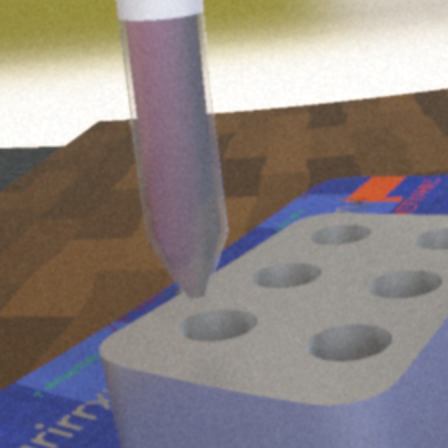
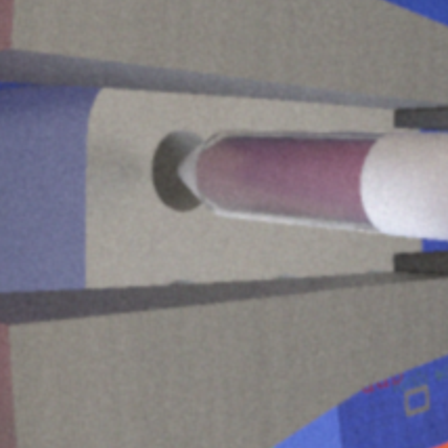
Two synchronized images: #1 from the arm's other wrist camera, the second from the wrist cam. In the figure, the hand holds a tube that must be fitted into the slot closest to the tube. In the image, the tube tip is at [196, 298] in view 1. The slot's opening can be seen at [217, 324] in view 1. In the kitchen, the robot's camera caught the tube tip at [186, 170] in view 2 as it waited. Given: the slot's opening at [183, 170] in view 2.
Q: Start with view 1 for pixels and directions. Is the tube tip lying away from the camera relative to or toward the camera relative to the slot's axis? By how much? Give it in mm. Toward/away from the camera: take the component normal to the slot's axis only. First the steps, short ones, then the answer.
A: View 1: leading end at [196, 298], slot at [217, 324]
View 2: leading end at [186, 170], slot at [183, 170]
Let g be the gap along the axis, d the offset away from view 1's camera, and s the offset to the right in view 1
s ≈ -3.3 mm
In view 1 it looks 5.7 mm out along the axis: 0.91 g + 0.41 d = 5.7
In view 2 it looks -0.1 mm across the axis (down is positive): -0.57 d + 0.82 s = -0.1
Solving: g = 8.3 mm, d = -4.6 mm
Answer: toward, 4.6 mm

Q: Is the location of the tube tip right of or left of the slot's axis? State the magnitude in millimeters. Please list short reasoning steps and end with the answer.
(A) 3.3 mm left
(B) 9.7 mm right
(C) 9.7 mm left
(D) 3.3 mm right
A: Leading end at [196, 298], slot at [217, 324]
Gap along the axis ≈ 8.3 mm
Pushed straight in, it lands at [202, 335]
Its miss has a component of 16.7 px left
Scale that way ≈ 5.08 px/mm
Offset = 16.7 / 5.08 = 3.3 mm
Answer: A

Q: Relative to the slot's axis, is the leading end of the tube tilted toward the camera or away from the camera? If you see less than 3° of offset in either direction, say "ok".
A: away
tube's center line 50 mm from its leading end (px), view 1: [164, 47]
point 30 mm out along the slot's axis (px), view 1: [197, 185]
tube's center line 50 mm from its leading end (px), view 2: [369, 181]
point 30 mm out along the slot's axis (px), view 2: [284, 169]
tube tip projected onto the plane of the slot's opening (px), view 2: [160, 170]
